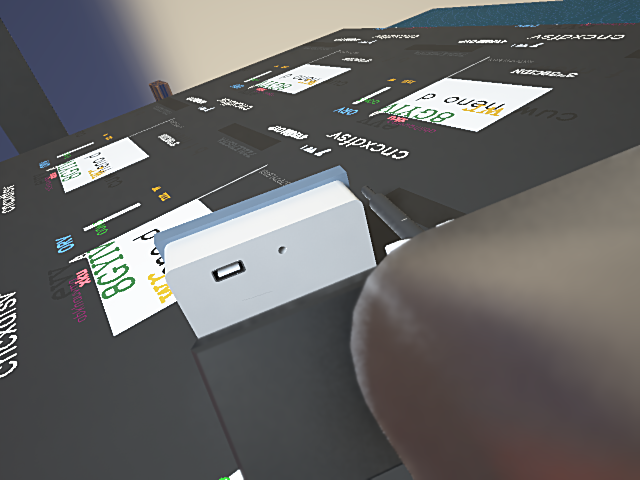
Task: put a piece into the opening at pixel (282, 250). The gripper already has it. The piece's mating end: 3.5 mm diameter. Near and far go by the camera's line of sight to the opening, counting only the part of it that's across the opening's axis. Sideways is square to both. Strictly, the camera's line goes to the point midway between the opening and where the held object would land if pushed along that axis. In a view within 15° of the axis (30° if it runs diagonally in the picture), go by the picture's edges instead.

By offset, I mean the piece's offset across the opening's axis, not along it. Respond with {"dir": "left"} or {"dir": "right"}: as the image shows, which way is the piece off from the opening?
{"dir": "right"}
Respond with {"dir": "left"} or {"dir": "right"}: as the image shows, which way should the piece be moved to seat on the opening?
{"dir": "left"}
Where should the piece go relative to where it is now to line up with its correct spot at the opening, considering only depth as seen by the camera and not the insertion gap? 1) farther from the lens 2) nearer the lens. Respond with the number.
1
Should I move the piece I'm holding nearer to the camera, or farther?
I should move it farther.
